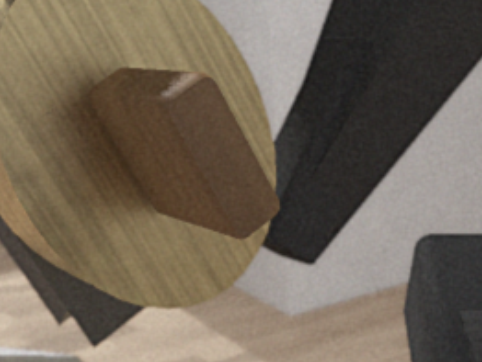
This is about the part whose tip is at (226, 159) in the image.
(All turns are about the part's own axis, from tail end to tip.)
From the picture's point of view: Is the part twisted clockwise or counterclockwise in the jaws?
Clockwise
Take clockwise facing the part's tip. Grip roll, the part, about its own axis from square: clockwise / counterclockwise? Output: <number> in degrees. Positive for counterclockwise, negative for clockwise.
-29
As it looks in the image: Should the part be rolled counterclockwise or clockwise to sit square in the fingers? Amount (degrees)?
Counterclockwise, 29°
